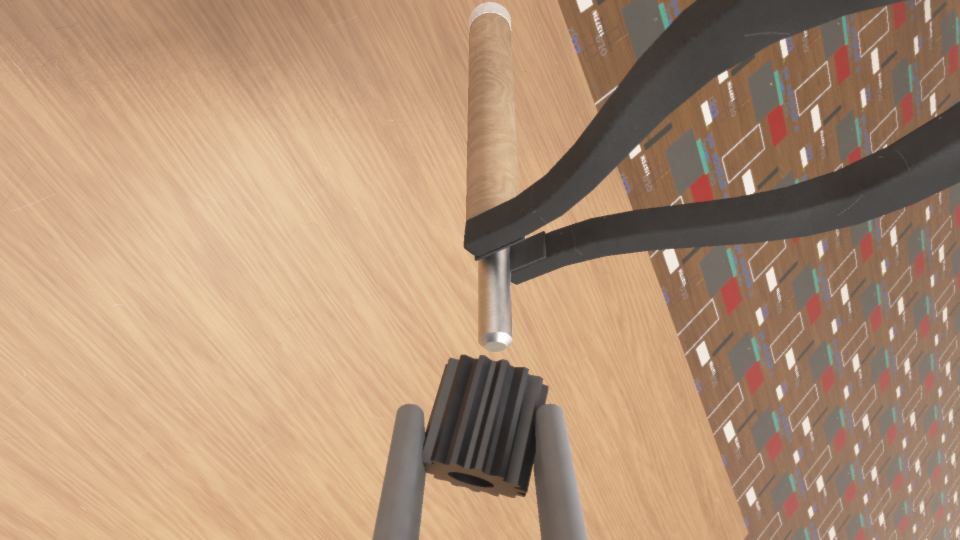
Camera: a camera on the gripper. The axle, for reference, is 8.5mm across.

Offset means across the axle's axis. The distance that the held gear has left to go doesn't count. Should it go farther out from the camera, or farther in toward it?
Farther out from the camera, 4 mm.

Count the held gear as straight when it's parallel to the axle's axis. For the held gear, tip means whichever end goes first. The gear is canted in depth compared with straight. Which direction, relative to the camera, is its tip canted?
Toward the camera

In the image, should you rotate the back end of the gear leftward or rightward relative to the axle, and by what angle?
Rightward, 14°

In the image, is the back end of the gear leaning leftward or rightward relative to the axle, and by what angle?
Leftward, 14°

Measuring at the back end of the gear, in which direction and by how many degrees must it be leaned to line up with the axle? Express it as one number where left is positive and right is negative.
-14°
